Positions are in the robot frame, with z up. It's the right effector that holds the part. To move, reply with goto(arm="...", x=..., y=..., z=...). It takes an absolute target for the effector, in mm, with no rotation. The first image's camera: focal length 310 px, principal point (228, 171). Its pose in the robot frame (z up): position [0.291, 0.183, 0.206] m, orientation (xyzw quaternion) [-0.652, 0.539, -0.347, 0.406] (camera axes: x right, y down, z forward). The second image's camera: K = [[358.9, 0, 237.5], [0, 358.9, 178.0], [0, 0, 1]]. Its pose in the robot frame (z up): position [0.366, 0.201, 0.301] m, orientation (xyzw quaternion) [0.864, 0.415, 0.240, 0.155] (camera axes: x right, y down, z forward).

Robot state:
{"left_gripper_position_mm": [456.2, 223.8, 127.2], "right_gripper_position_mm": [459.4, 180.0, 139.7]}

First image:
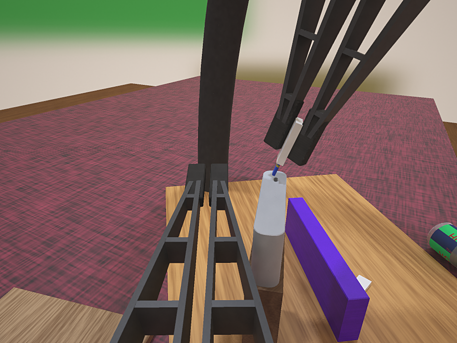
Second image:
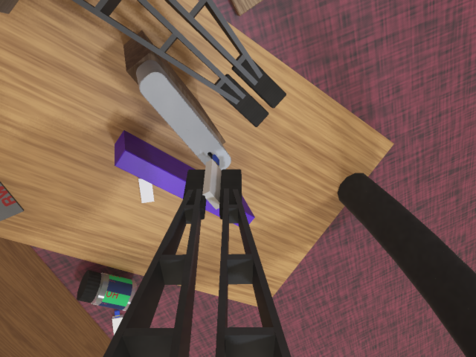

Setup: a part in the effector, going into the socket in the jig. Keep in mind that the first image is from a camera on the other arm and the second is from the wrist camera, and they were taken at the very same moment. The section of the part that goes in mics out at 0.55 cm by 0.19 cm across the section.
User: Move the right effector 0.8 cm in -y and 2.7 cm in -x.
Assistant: goto(arm="right", x=432.4, y=172.0, z=139.7)
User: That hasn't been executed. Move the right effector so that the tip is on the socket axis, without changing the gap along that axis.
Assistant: goto(arm="right", x=458.2, y=178.4, z=139.7)
